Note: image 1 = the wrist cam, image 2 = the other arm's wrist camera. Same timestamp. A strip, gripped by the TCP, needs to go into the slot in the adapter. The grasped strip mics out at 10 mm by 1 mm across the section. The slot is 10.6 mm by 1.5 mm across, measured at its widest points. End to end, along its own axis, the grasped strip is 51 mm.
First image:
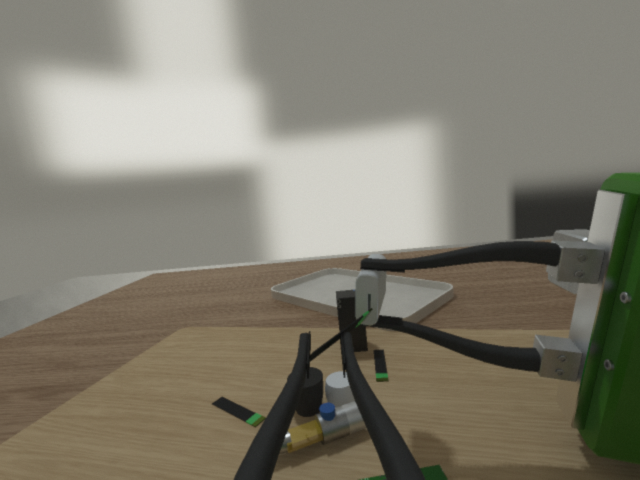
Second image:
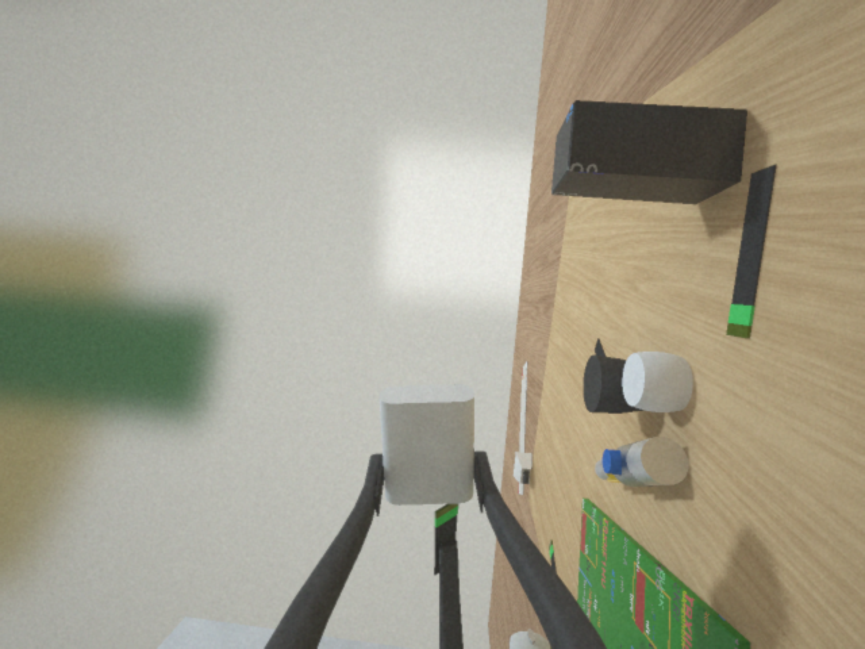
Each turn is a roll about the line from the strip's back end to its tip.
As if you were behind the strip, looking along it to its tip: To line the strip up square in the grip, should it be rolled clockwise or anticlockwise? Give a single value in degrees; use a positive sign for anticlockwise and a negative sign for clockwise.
+32
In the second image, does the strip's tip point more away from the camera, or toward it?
toward
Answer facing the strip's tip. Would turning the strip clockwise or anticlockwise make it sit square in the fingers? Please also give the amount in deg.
32 degrees clockwise
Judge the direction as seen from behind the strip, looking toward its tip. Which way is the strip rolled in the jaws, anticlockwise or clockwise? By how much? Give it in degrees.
32 degrees clockwise
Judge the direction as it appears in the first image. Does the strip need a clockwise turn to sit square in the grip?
no
